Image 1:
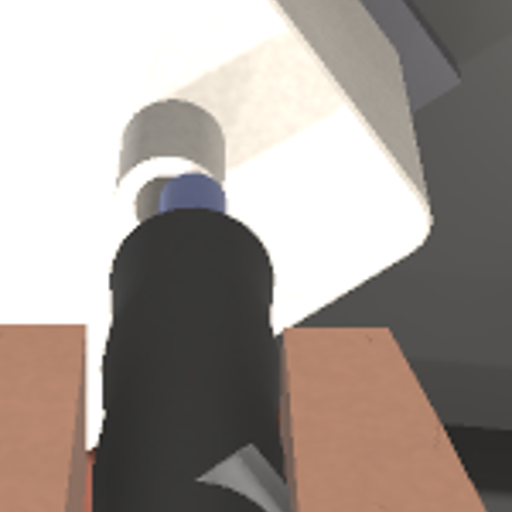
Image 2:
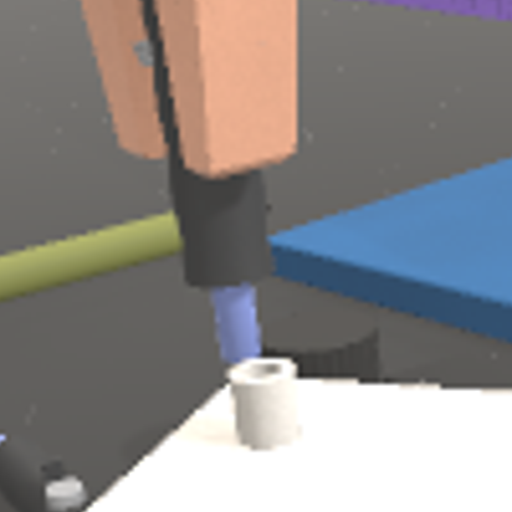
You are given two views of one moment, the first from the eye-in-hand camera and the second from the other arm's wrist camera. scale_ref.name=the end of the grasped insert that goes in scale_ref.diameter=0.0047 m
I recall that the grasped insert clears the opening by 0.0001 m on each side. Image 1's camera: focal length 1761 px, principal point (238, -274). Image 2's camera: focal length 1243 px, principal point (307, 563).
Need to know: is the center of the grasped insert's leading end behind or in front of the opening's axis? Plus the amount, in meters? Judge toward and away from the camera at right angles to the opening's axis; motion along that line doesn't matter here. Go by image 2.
0.0009 m behind
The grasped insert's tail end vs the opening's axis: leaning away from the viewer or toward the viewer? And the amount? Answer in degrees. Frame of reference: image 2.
1 degree away
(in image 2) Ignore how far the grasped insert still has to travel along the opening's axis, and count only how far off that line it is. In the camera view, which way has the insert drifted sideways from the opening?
To the left
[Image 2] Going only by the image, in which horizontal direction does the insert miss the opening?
Leftward
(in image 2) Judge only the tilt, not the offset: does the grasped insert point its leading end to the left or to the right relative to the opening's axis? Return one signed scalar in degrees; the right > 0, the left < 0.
0
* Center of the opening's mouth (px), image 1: (169, 206)
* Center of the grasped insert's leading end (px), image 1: (192, 200)
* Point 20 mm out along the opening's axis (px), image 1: (157, 378)
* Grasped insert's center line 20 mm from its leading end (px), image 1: (190, 375)
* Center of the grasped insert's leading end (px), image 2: (241, 355)
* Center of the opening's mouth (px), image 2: (261, 370)
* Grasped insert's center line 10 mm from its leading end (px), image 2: (229, 273)
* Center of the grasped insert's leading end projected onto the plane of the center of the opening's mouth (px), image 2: (243, 369)
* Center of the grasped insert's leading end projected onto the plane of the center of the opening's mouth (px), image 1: (193, 187)
